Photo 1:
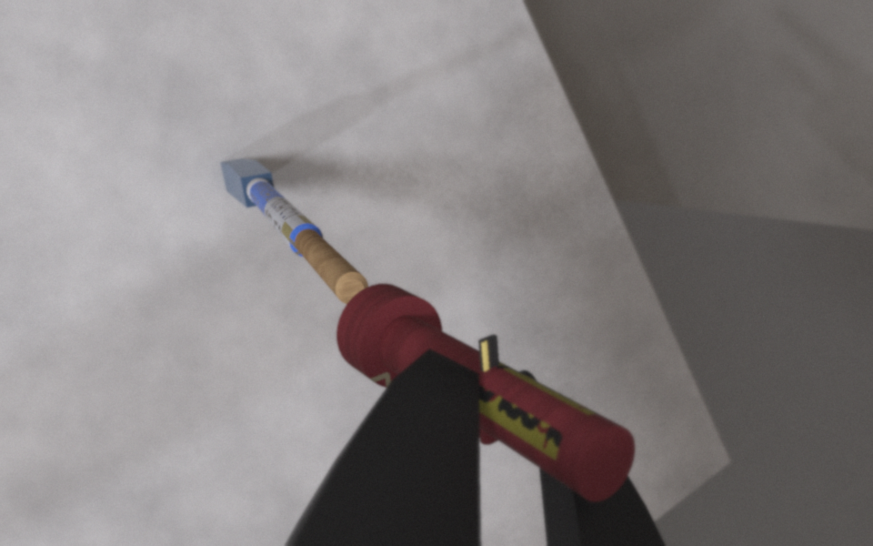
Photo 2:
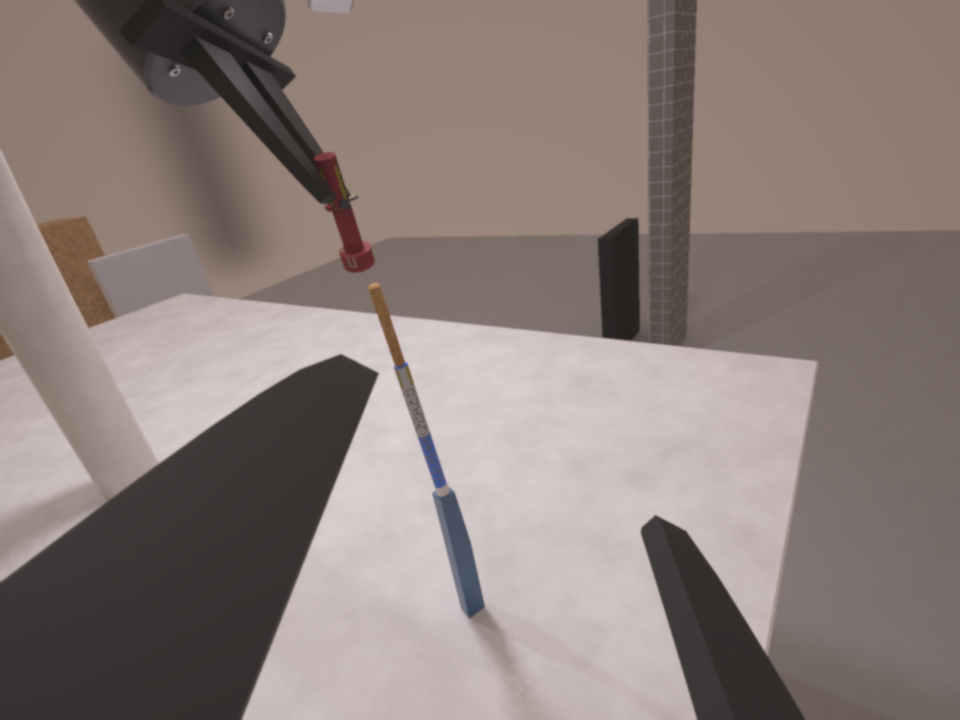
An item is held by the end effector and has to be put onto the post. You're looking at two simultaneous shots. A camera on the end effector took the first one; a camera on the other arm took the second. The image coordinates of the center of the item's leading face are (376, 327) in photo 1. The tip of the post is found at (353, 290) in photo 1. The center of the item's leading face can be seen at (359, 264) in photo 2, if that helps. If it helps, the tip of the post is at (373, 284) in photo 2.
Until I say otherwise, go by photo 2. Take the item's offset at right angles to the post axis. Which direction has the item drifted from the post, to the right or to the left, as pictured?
It has drifted to the left.
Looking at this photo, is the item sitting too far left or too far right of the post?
It's sitting too far left.
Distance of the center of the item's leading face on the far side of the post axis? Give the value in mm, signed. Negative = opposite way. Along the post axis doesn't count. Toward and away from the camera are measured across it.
-1.8
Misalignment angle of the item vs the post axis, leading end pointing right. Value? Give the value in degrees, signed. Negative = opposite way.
-1
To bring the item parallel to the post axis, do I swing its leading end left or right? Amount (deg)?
1° right
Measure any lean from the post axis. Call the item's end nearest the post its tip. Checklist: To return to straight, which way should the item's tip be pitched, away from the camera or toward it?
The tip should be pitched 15° toward the camera.
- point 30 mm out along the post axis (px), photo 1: (398, 337)
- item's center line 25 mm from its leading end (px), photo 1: (458, 375)
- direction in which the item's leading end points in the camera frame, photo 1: [-0.56, -0.24, 0.79]
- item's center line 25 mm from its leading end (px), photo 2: (345, 219)
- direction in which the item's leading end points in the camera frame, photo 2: [0.13, 0.72, 0.68]
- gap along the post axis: 13.0 mm
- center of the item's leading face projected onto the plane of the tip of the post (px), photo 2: (367, 287)
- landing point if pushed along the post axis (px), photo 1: (359, 307)
